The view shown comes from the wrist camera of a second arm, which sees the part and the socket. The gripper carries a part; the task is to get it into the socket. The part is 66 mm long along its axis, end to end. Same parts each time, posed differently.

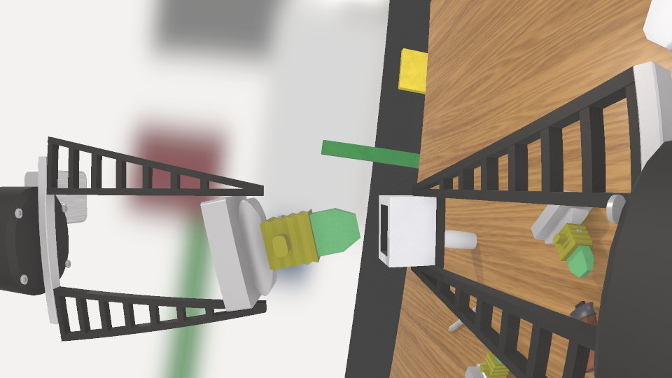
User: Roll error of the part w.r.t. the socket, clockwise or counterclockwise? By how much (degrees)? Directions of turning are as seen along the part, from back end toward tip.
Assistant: 0 deg
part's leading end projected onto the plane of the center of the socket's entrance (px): (383, 225)

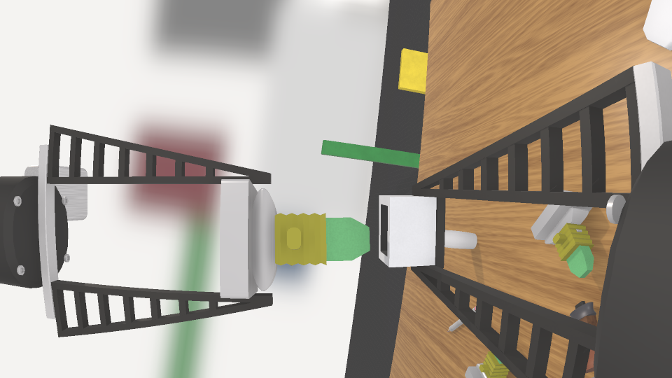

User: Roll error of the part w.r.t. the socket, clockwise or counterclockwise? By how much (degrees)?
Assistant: counterclockwise, 11 deg
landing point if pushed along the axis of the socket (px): (383, 238)

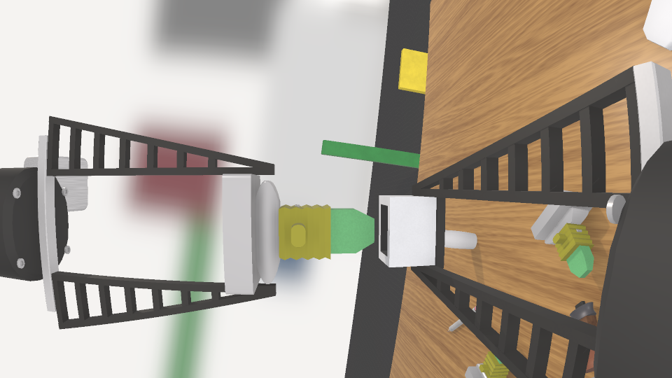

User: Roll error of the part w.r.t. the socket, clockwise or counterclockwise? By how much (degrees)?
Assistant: 0 deg
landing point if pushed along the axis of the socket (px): (384, 229)

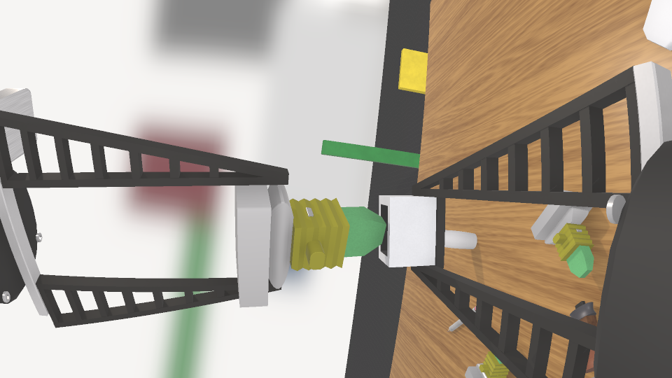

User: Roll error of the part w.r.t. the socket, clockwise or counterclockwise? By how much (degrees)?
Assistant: clockwise, 29 deg
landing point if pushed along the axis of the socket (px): (384, 230)

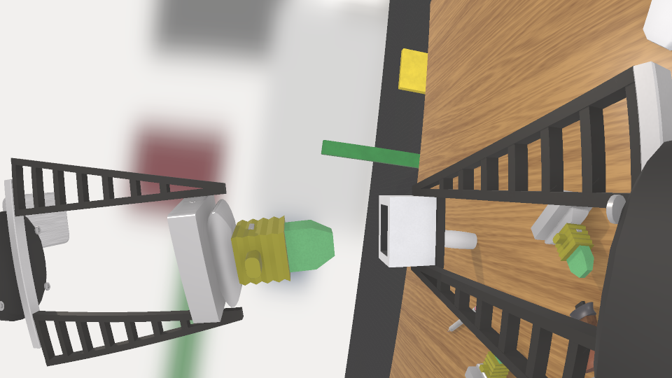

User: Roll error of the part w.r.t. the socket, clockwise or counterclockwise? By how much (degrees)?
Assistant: clockwise, 14 deg
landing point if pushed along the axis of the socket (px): (386, 240)

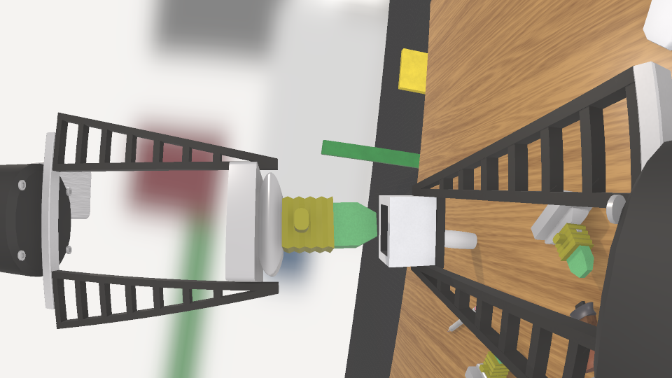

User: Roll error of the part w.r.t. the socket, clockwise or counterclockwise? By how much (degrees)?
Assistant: counterclockwise, 16 deg
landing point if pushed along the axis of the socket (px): (383, 225)

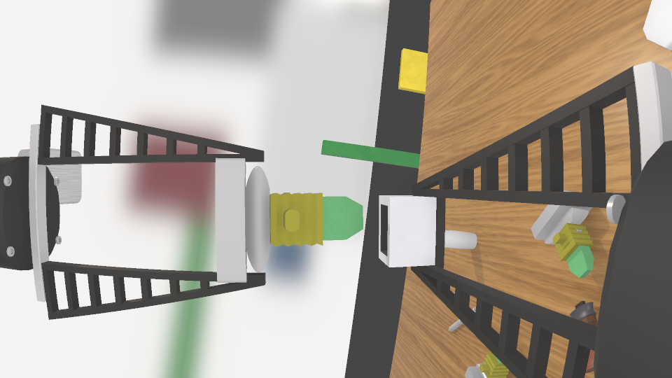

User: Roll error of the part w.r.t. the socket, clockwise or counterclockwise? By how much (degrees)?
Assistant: counterclockwise, 2 deg
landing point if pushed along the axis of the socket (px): (382, 216)

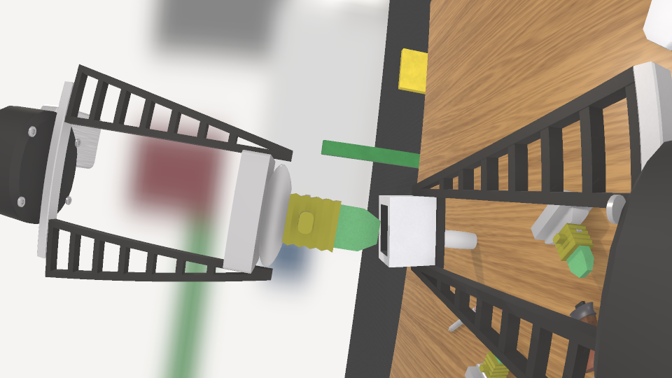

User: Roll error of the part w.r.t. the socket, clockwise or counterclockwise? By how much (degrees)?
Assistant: counterclockwise, 1 deg
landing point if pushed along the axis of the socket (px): (383, 231)
